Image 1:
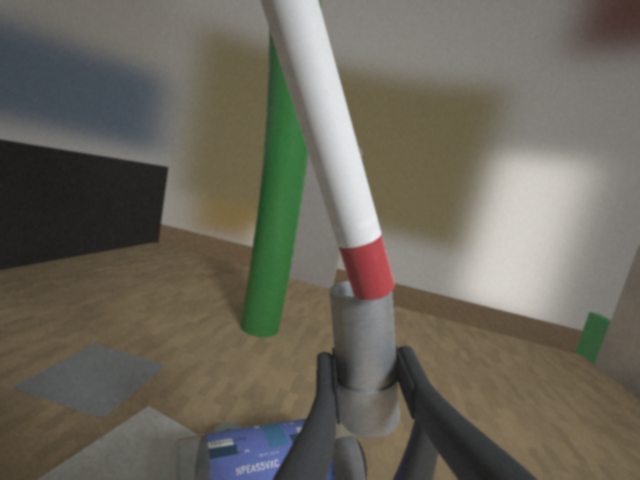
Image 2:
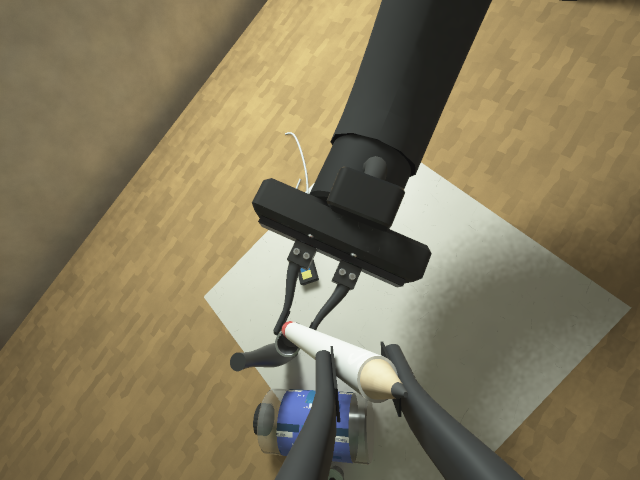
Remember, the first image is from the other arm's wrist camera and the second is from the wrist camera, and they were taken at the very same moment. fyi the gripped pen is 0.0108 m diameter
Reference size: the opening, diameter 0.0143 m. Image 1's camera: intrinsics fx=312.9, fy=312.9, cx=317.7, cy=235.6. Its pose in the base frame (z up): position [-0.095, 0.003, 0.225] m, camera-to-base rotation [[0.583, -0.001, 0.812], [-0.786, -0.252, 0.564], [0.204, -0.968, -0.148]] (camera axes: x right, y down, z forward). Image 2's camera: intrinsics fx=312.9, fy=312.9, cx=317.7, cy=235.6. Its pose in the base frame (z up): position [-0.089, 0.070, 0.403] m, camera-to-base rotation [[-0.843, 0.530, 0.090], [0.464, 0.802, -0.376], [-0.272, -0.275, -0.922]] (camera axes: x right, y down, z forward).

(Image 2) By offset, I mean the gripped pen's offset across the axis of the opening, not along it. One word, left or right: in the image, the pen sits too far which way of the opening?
right
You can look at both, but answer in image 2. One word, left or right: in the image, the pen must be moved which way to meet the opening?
left
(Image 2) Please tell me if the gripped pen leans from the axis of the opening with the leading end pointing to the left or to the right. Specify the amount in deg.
15° left
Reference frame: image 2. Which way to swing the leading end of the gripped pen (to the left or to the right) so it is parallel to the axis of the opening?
right
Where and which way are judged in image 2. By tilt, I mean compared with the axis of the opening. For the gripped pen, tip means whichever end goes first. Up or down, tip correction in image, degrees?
Up 3°
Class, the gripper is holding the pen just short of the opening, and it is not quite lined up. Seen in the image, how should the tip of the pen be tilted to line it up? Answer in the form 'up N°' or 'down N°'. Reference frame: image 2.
up 3°
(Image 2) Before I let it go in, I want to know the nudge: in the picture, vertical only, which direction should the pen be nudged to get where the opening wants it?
Down
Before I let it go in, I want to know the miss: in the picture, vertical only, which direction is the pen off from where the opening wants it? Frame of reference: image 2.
Up
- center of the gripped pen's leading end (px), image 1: [374, 291]
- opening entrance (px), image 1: [360, 287]
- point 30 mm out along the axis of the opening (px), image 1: [352, 180]
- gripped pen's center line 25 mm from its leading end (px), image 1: [347, 198]
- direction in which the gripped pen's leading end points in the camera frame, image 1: [0.30, 0.91, 0.27]
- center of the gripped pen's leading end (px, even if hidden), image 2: [289, 329]
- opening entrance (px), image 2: [288, 343]
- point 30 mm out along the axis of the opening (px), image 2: [282, 353]
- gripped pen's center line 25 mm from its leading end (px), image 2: [296, 333]
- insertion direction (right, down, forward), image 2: [0.02, 0.15, 0.99]
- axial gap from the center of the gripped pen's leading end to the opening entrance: 1.3 mm
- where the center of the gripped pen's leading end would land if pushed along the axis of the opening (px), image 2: [289, 329]
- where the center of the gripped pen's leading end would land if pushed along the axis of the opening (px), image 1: [374, 296]
